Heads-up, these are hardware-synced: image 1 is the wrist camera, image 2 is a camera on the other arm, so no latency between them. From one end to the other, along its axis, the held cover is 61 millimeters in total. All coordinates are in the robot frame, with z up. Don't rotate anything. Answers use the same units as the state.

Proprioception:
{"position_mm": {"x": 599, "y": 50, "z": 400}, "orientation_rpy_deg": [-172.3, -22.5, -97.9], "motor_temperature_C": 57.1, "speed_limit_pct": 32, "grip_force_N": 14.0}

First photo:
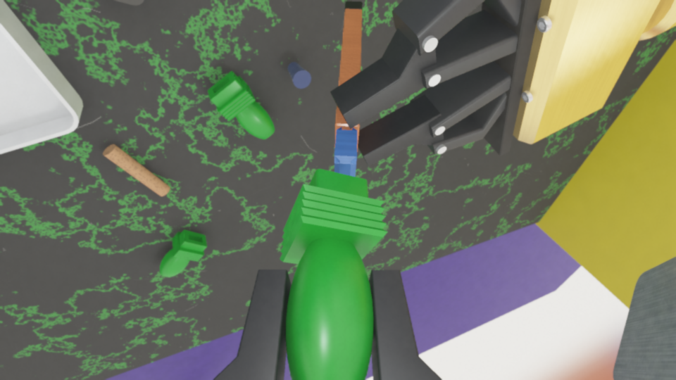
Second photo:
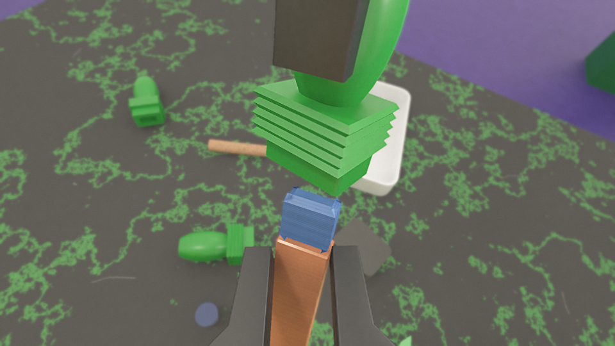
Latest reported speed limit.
32%

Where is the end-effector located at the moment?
{"x": 599, "y": 50, "z": 400}

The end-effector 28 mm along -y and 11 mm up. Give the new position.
{"x": 599, "y": 22, "z": 411}
